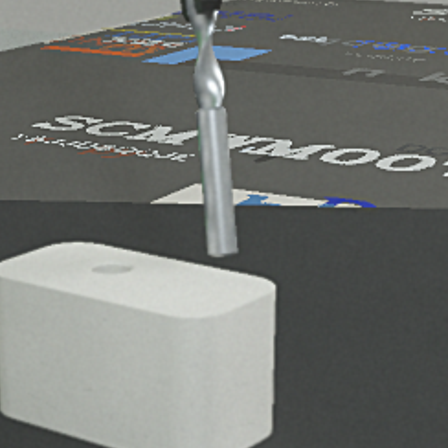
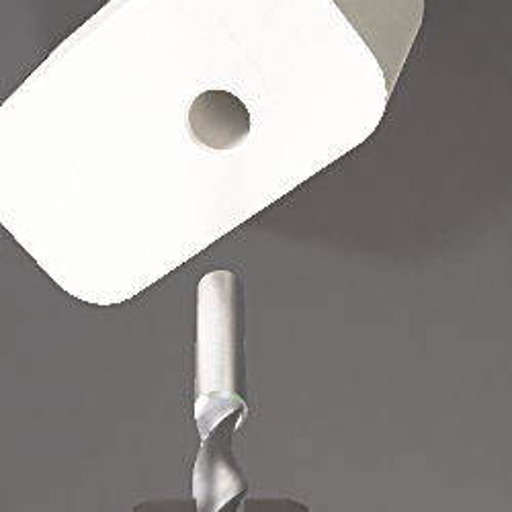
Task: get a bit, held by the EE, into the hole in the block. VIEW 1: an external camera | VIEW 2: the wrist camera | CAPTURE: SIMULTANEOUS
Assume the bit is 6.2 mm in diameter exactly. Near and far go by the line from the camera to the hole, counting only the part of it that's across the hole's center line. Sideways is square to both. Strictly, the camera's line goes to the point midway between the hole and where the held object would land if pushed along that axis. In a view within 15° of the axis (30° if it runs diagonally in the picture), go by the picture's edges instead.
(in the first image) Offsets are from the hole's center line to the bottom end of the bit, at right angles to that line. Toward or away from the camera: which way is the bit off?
Away from the camera

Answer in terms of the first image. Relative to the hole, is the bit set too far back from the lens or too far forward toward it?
Too far back from the lens, 5.2 mm.

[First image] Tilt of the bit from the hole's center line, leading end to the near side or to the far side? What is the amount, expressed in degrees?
15° to the near side

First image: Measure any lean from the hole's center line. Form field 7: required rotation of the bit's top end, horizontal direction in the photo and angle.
Right, 5°

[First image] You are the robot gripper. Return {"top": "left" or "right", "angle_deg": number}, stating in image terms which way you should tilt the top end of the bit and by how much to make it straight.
{"top": "right", "angle_deg": 5}

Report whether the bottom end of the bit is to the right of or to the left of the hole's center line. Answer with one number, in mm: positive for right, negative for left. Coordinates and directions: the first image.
22.8
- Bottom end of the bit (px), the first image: (222, 256)
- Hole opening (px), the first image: (111, 267)
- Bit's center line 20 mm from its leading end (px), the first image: (214, 157)
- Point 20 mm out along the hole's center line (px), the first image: (109, 169)
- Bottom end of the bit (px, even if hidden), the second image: (220, 288)
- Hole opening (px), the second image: (218, 122)
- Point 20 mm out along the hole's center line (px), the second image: (171, 195)
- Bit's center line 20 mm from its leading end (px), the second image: (220, 369)
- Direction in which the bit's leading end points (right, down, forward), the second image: [-0.01, -0.60, 0.80]
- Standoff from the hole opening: 0.8 mm
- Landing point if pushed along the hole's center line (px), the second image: (222, 285)
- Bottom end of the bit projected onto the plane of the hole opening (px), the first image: (222, 260)

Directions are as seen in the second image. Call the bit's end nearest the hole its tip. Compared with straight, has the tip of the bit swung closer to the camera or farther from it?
farther

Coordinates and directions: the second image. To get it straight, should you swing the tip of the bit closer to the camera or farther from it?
closer

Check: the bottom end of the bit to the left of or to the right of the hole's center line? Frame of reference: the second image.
Right
